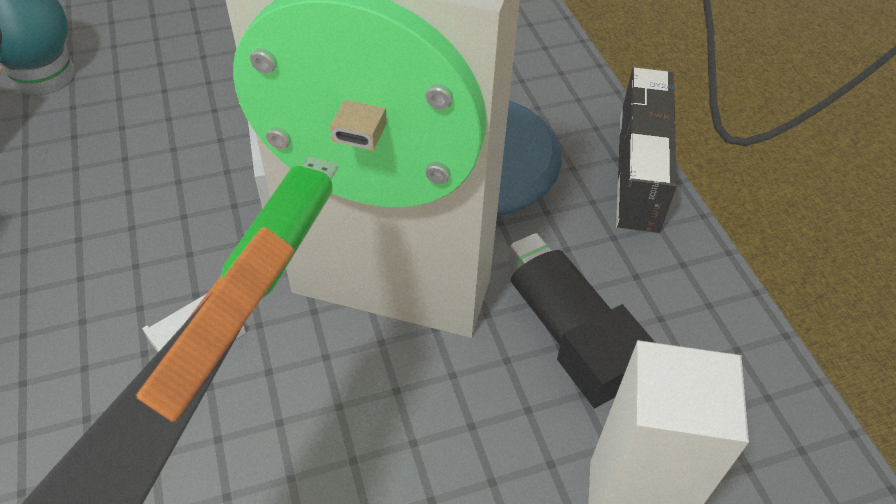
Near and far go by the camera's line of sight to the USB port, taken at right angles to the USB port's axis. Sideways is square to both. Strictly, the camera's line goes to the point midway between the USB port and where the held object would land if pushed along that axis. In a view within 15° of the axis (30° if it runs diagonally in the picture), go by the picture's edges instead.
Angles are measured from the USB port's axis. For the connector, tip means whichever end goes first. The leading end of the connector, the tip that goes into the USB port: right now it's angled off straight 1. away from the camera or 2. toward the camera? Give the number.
1
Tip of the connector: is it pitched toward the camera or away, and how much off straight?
Away, 5°
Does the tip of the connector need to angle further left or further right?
Further left
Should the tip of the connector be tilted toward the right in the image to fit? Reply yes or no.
no
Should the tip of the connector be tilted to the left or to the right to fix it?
The tip should be tilted to the left.
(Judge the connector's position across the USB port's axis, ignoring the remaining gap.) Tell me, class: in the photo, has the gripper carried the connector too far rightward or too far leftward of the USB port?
It has carried it too far leftward.
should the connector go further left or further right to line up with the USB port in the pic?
further right
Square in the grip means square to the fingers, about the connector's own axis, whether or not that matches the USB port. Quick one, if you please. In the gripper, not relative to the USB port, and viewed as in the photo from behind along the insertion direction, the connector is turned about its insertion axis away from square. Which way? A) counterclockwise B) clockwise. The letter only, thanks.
A
